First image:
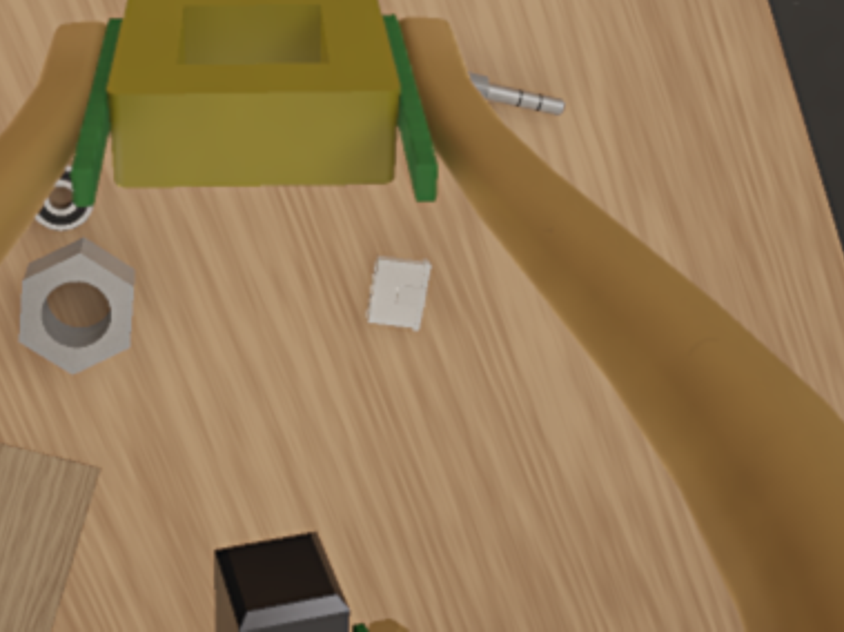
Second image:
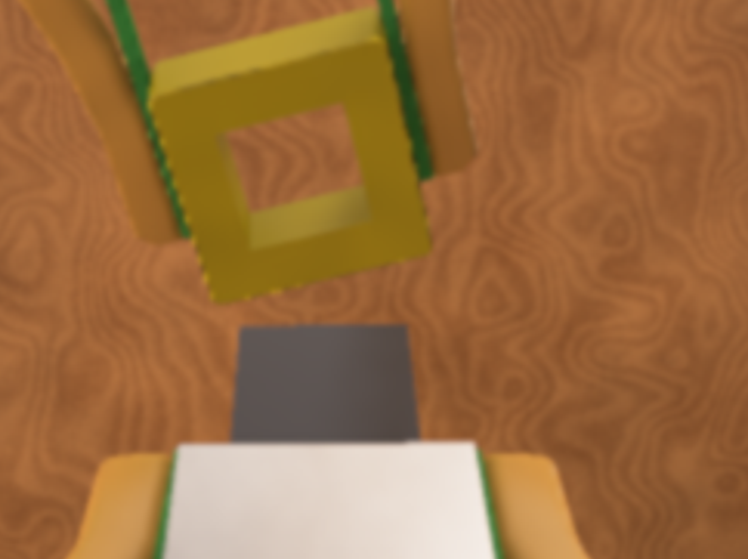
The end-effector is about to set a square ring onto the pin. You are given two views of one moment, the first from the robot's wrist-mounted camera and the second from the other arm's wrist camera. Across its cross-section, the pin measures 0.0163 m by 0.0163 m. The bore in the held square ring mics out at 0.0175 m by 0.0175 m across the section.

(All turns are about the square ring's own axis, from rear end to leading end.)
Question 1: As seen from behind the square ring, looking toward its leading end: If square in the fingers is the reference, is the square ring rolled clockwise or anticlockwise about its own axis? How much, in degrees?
0.0°
